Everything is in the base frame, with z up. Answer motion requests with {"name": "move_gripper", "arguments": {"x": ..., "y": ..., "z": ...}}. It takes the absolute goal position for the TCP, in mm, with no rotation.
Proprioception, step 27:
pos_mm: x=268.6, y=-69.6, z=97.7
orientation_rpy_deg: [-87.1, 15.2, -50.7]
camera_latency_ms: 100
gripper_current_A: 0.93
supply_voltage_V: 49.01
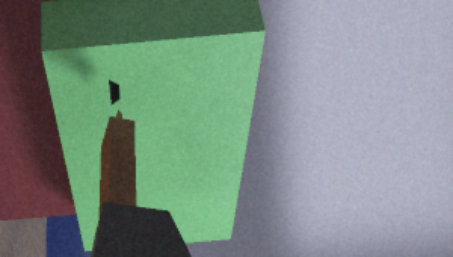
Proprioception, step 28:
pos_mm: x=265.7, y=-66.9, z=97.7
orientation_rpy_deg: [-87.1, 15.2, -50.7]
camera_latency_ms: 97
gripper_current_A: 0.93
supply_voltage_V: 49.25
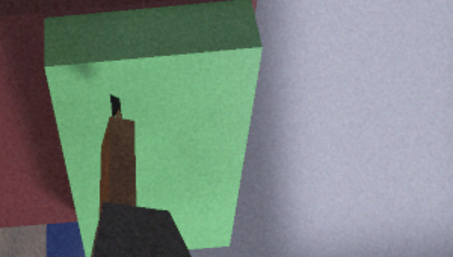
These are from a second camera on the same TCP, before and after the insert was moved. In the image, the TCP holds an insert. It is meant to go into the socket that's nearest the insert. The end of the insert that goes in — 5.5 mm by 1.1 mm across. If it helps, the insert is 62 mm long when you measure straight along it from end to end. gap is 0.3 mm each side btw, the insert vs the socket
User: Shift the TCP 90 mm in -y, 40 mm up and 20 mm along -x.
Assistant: {"name": "move_gripper", "arguments": {"x": 245.7, "y": -156.9, "z": 137.7}}
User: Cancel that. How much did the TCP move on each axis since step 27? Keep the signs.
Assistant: x=-2.9, y=2.7, z=0.0
